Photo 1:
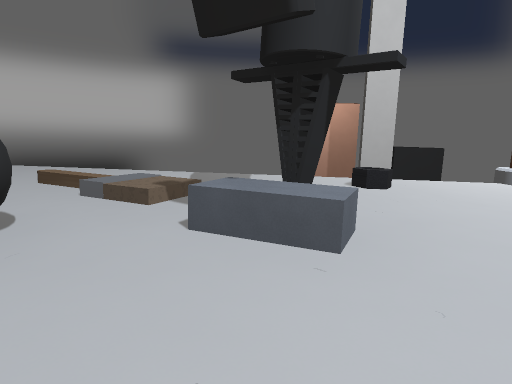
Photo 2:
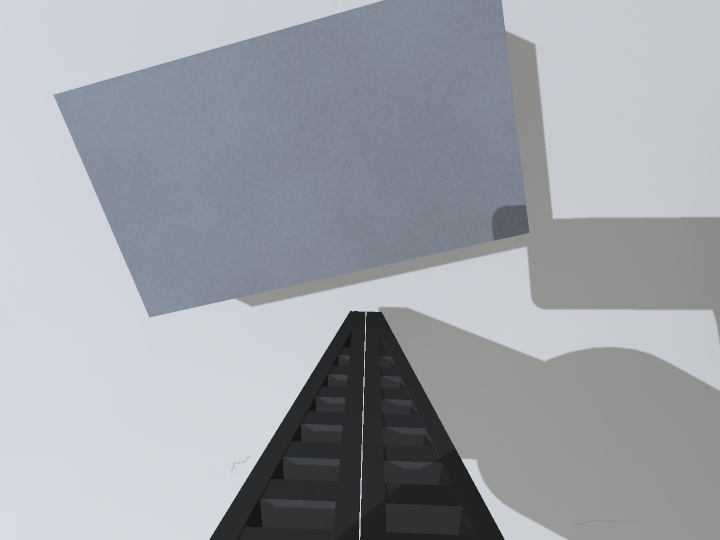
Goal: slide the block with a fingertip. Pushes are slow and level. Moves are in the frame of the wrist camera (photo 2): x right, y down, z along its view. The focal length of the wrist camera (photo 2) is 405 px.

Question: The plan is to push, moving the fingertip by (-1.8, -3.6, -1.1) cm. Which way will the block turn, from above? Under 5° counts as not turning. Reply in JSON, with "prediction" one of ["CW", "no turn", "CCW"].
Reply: {"prediction": "CW"}
